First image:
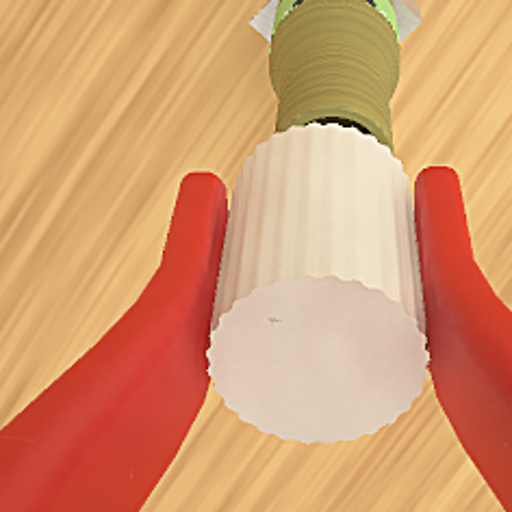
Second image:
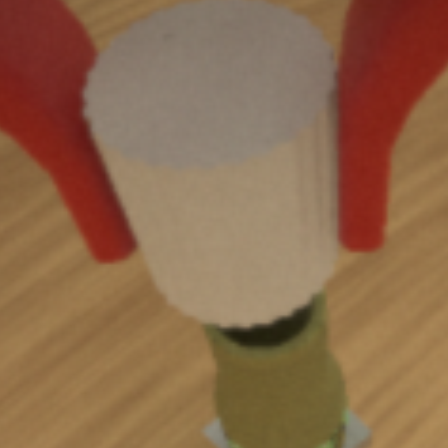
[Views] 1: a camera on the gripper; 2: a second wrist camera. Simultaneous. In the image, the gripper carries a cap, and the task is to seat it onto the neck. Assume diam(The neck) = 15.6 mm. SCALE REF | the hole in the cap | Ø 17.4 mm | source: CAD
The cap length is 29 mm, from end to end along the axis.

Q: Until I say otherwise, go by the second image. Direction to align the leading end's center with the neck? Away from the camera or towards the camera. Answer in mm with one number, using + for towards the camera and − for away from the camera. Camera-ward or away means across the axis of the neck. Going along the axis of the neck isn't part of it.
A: 1.4
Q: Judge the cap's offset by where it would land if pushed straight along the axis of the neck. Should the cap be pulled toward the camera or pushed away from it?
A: pulled
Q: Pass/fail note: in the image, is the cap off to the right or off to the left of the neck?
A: Off to the left
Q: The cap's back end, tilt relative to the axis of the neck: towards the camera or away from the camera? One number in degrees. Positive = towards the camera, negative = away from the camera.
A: 0
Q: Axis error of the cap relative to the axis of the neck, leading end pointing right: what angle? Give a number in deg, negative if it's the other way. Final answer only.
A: 0
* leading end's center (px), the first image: (322, 202)
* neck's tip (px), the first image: (333, 161)
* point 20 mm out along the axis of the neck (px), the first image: (331, 249)
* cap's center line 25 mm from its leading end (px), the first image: (318, 336)
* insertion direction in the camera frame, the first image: [-0.04, -0.51, 0.86]
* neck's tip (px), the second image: (262, 303)
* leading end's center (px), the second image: (243, 246)
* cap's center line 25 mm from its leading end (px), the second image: (214, 106)
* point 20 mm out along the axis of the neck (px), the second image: (245, 216)
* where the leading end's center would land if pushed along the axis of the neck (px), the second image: (253, 294)
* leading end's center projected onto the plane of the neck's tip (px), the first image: (323, 153)
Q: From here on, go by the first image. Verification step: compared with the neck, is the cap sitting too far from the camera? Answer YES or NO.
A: NO
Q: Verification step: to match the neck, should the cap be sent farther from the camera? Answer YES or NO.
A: YES
